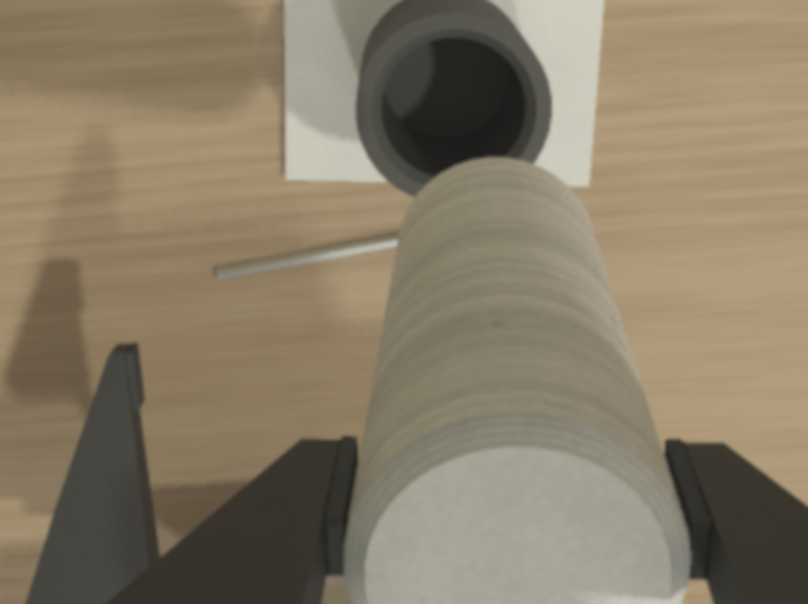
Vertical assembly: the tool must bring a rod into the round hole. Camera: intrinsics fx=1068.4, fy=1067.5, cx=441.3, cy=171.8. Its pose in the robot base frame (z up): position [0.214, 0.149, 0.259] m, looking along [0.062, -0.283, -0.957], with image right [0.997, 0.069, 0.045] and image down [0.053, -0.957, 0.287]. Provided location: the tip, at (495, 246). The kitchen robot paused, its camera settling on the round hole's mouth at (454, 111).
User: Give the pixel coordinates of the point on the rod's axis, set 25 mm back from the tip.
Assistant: (500, 317)

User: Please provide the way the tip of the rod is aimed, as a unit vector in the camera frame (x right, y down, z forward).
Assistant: [0.02, -0.30, 0.95]

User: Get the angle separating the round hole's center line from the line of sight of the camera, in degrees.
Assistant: 13.8°

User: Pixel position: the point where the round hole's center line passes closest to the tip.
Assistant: (477, 208)

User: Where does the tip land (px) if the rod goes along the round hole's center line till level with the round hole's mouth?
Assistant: (467, 140)

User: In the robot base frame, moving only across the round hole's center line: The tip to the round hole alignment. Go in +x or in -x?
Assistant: -x

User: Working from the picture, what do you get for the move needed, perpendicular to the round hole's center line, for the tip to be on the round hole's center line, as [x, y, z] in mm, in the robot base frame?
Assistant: [-3.2, 6.0, 0.0]

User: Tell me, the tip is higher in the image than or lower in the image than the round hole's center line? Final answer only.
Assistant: Lower

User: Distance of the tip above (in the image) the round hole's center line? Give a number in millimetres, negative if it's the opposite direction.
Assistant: -6.2

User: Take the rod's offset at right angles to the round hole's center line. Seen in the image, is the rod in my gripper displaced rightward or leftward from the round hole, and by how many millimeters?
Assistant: Rightward, 2.8 mm

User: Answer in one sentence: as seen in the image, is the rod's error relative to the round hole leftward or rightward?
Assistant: Its error is rightward.

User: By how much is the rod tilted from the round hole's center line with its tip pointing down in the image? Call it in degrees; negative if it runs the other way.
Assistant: -0.7

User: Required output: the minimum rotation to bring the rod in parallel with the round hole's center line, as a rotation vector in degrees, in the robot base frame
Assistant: [-1, 4, 0]

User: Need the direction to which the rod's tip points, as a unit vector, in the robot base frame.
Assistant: [0.07, 0.02, -1.00]
